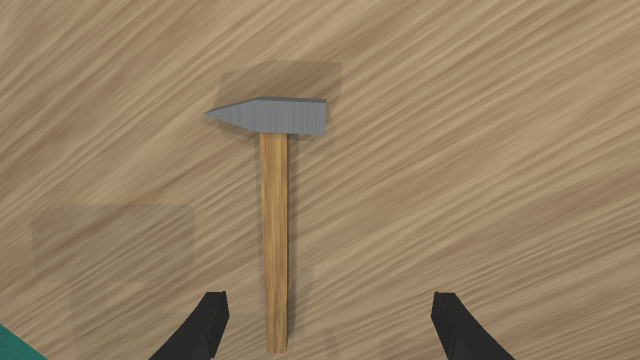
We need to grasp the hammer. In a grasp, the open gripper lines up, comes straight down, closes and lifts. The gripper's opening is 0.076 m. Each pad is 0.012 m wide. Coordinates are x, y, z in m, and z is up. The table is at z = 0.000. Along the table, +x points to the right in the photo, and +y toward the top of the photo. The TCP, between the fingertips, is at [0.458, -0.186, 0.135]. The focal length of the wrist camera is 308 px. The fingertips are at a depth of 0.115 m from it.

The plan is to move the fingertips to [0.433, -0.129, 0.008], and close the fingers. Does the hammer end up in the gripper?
No

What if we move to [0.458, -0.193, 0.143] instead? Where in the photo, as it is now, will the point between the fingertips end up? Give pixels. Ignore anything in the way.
[329, 335]

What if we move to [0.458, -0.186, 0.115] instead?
[328, 269]

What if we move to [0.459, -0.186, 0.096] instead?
[330, 244]

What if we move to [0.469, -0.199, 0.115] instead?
[353, 293]

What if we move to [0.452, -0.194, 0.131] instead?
[314, 311]

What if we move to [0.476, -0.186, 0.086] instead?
[362, 233]

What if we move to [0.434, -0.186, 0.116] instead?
[273, 270]
